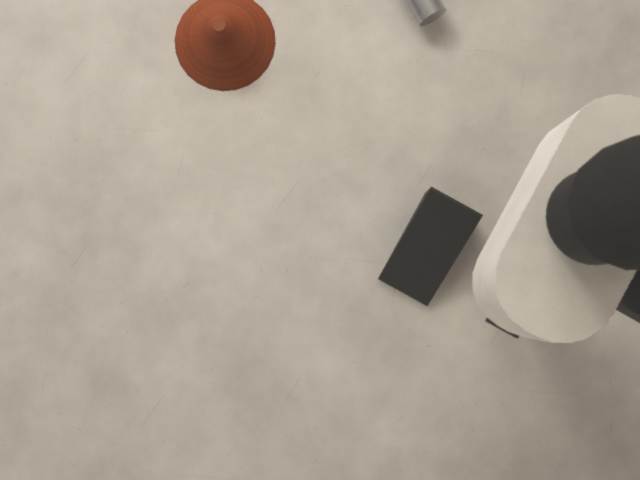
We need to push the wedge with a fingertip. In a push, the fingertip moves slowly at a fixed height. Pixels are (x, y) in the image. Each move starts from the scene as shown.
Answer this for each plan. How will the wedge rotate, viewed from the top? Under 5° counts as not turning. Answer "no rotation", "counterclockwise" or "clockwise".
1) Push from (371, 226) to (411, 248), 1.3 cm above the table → counterclockwise
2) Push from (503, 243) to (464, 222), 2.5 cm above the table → counterclockwise
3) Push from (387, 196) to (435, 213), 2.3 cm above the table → clockwise
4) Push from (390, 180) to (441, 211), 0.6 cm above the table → clockwise
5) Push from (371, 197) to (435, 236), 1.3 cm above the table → no rotation
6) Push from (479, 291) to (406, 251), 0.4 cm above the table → clockwise
